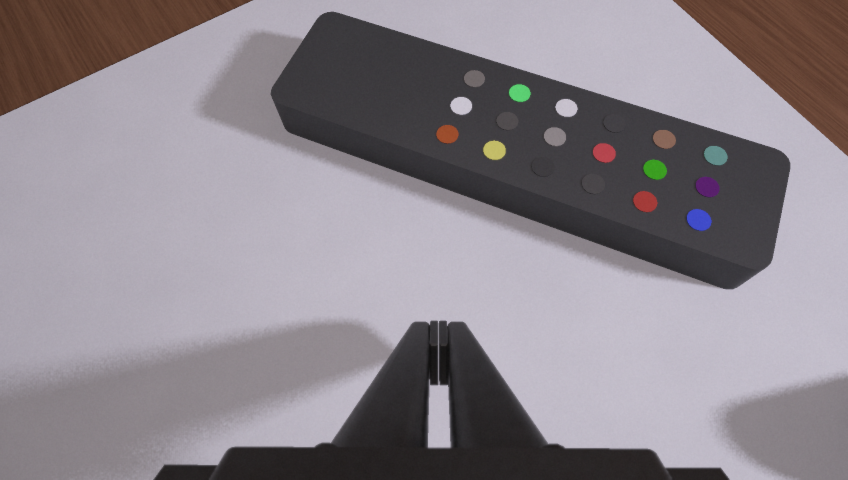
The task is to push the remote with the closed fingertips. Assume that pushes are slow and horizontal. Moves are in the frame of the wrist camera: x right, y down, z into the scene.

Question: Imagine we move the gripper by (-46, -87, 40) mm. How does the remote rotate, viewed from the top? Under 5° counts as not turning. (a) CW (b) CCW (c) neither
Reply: a

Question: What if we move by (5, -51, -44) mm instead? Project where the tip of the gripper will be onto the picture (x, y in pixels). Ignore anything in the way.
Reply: (470, 127)
